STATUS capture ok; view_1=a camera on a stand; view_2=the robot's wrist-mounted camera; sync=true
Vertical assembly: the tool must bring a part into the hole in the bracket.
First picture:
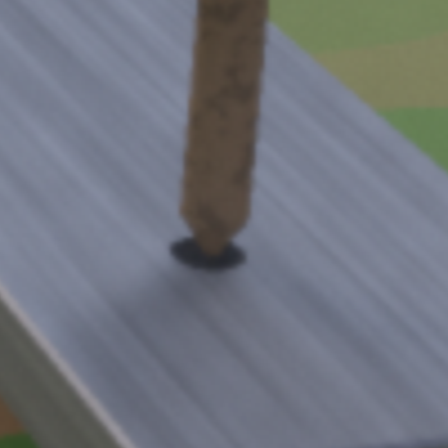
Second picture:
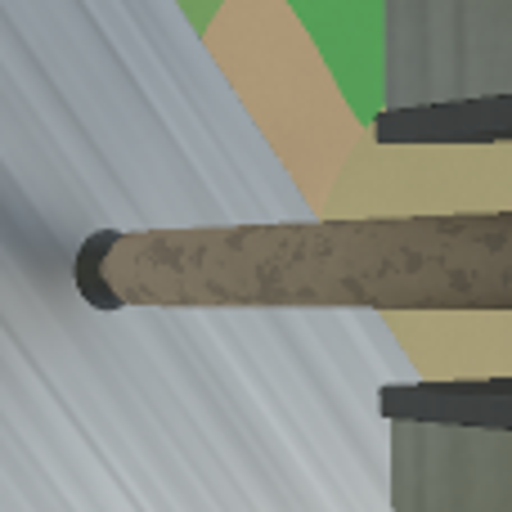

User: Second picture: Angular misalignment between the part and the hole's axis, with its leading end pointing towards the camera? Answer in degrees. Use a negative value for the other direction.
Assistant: 0
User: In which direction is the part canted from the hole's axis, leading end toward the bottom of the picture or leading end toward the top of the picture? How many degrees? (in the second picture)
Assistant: 0°
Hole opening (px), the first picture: x=207, y=253
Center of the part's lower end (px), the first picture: x=211, y=252
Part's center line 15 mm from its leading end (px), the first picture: x=228, y=52
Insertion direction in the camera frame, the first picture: [-0.03, 0.94, 0.33]
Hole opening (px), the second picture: x=107, y=270
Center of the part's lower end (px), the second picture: x=106, y=269
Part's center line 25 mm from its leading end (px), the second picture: x=445, y=262
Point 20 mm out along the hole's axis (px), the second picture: x=364, y=265
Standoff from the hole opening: 0 mm
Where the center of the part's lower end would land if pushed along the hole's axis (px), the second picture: x=104, y=269
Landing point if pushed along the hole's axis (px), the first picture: x=211, y=254
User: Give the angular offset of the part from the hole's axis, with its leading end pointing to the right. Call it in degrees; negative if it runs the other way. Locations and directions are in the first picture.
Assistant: 0
